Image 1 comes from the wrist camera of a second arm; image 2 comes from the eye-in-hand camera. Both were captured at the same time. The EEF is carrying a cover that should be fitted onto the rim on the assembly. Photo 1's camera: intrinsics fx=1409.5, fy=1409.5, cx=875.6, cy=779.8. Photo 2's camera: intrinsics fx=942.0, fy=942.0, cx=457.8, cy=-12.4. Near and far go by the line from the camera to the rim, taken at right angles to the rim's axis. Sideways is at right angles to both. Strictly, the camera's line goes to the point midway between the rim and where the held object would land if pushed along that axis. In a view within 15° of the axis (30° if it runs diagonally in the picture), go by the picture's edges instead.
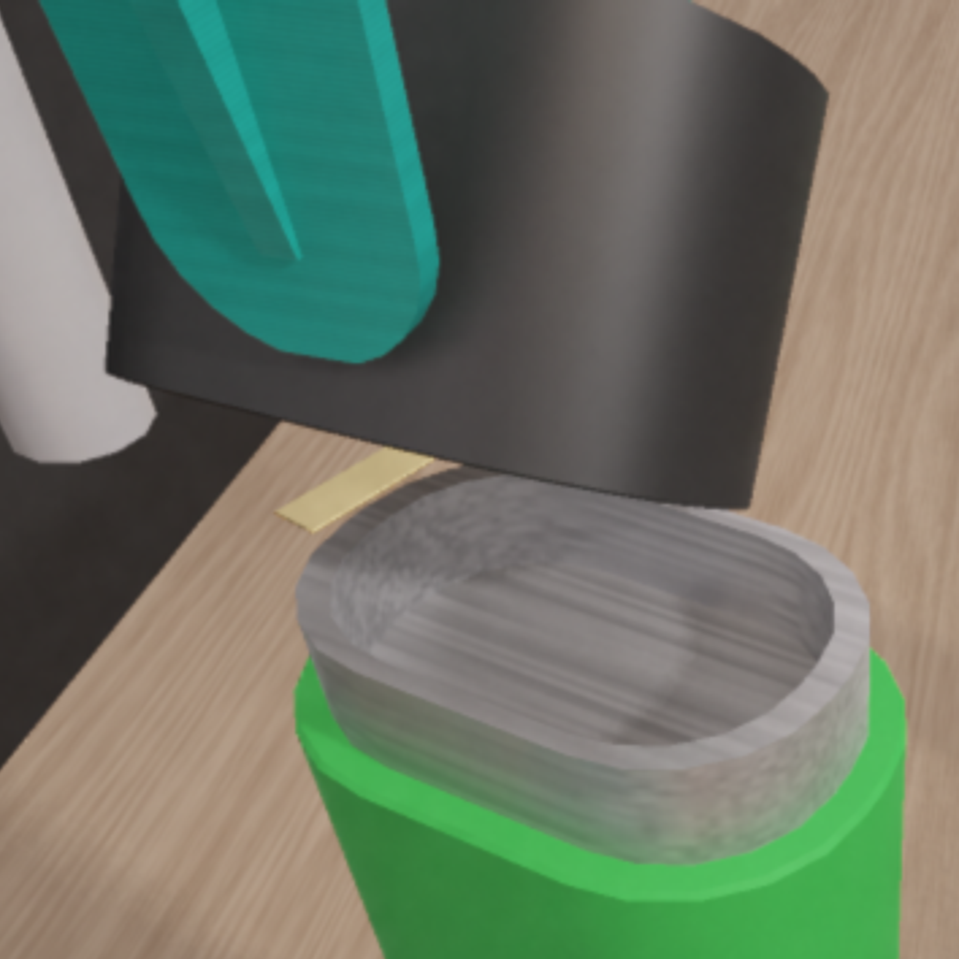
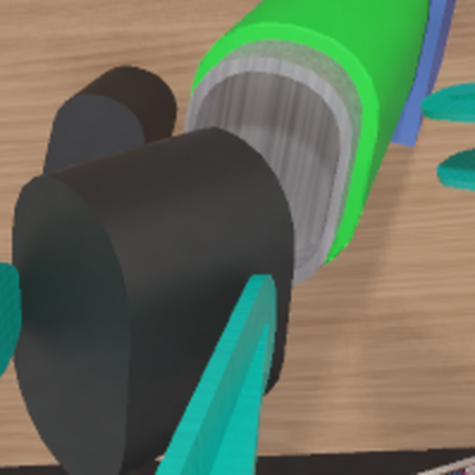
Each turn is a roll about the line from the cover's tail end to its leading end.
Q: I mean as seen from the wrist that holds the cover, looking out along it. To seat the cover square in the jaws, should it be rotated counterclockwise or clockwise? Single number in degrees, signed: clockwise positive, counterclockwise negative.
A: -8
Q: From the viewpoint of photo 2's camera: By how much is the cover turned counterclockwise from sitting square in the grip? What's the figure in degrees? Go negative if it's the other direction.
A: -8
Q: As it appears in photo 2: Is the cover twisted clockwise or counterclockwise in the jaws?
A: Clockwise
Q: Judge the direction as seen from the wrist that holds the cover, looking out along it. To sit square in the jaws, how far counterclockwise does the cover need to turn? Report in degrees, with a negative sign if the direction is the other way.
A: 8
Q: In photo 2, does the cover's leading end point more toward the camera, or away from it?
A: Away
